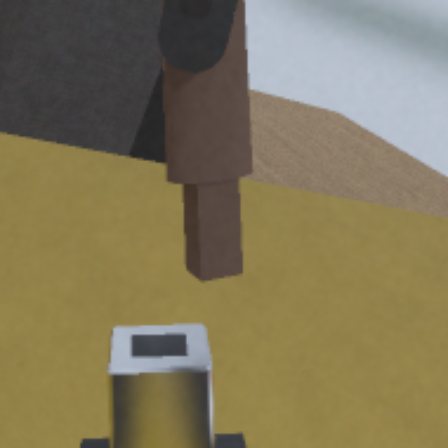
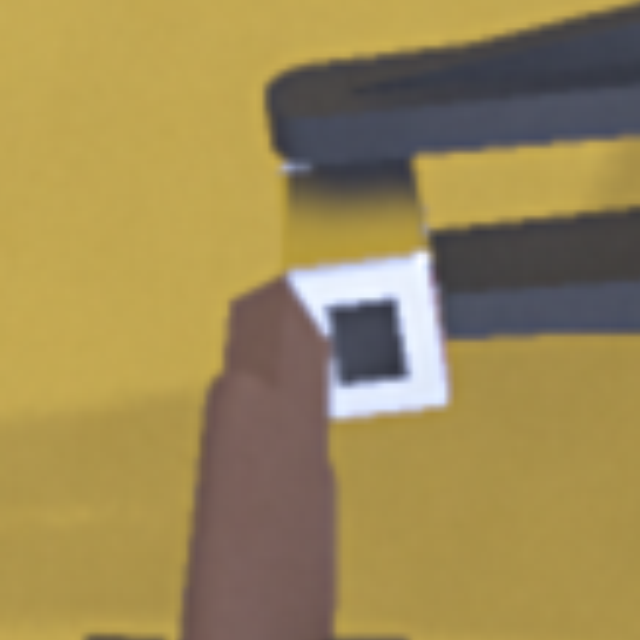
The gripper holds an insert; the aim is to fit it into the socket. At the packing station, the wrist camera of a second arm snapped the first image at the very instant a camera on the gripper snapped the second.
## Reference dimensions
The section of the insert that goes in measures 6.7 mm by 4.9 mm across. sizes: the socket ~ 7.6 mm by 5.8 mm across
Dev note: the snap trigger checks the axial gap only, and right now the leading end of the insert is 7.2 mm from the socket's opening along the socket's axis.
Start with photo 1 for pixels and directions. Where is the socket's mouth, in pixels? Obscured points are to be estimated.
(158, 345)

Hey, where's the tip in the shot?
(214, 272)

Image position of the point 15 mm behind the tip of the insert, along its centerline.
(210, 166)

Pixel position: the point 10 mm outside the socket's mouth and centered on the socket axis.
(156, 272)

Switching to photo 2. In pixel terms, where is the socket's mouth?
(367, 342)

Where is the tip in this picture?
(281, 318)

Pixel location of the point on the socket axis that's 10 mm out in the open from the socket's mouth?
(374, 431)

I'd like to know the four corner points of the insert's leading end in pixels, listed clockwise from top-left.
(229, 297), (286, 270), (332, 339), (275, 366)

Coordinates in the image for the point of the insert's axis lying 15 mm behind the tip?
(271, 465)

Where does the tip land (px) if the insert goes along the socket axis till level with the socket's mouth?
(280, 259)

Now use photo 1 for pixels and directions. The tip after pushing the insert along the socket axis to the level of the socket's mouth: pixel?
(216, 322)

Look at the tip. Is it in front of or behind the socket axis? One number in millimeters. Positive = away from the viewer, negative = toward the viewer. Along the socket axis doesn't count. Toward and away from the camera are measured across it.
6

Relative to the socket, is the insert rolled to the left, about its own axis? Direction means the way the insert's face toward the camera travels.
no

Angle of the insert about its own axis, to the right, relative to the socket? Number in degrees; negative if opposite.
22.2

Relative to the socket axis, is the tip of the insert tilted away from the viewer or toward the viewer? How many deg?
toward, 3.1°

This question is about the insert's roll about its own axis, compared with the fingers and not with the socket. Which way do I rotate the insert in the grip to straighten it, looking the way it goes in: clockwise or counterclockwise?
clockwise

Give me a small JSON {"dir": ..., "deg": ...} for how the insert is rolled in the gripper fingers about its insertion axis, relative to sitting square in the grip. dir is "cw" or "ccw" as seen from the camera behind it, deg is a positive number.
{"dir": "ccw", "deg": 31.1}

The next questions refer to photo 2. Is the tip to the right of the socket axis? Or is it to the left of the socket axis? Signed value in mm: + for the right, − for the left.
-7
